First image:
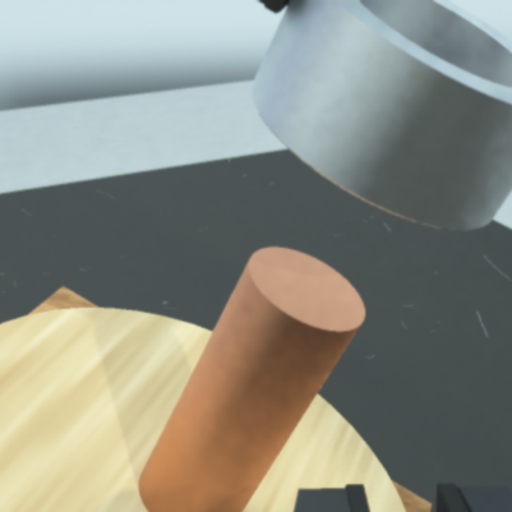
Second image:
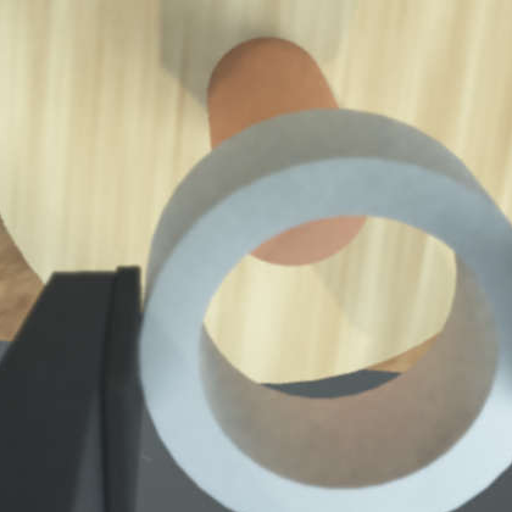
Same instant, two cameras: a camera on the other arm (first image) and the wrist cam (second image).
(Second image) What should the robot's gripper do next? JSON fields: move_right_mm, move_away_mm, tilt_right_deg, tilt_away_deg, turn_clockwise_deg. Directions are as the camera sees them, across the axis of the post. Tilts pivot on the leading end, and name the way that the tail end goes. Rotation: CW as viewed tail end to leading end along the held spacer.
{"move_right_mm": -0.8, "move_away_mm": -2.3, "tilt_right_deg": 0, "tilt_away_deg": 0, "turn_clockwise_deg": 0}
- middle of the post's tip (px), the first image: (307, 287)
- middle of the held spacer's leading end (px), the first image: (375, 147)
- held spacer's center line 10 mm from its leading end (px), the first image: (410, 85)
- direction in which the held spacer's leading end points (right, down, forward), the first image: [-0.42, 0.71, 0.57]
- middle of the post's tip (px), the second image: (293, 192)
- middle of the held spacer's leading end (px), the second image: (325, 281)
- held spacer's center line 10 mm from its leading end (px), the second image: (337, 320)
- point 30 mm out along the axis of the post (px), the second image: (319, 284)
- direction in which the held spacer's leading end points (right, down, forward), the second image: [0.00, -0.27, 0.96]
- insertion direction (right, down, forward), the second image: [0.00, -0.27, 0.96]
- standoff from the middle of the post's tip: 24.4 mm
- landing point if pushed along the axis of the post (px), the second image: (304, 207)
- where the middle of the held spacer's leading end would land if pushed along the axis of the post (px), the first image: (302, 277)
